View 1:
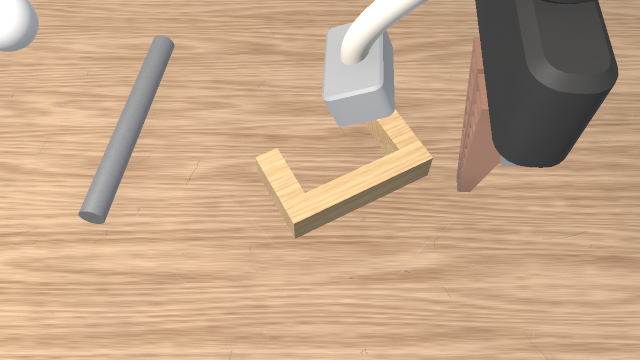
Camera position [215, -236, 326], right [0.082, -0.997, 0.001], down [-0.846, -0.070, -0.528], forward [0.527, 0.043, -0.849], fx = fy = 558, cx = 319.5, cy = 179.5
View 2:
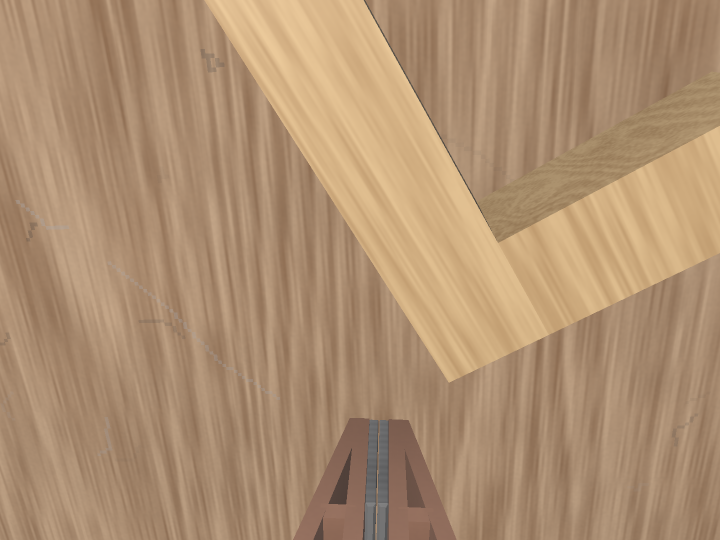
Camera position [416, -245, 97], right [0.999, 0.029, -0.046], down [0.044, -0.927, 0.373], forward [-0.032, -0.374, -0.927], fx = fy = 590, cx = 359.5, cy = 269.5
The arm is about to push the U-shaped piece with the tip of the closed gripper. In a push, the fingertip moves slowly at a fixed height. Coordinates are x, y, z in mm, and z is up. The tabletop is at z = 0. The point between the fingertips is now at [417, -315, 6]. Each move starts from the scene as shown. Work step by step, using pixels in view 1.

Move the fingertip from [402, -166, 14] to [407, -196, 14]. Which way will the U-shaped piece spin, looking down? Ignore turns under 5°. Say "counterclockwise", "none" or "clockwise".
Center of mass: [349, 174]
Path: [238, 182] to [283, 178]
Looking along the push, its line passes 2 mm right of the center of mass.
That leaves almost no lever to turn it.
Answer: none

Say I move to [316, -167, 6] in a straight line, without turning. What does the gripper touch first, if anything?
Path of the gripper's tip: [463, 184] to [217, 313]
Height above the table: 6 mm to 6 mm
Nothing is in the way.
Answer: Nothing

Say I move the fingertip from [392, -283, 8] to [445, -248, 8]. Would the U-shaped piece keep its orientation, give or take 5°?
Center of mass: [349, 174]
Path: [414, 212] to [364, 142]
Looking along the push, its line passes 24 mm right of the center of mass.
Pushing on the right turns it counterclockwise.
Answer: No

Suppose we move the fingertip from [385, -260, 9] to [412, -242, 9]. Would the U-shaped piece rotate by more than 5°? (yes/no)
Center of mass: [349, 174]
Path: [380, 219] to [353, 180]
Looking along the push, its line passes 1 mm right of the center of mass.
That leaves almost no lever to turn it.
Answer: no

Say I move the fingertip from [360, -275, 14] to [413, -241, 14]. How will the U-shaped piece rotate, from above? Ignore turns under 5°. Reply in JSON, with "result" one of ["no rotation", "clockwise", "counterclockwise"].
Center of mass: [349, 174]
Path: [403, 252] to [351, 175]
The line of the push goes through the center of mass.
That leaves almost no lever to turn it.
Answer: {"result": "no rotation"}
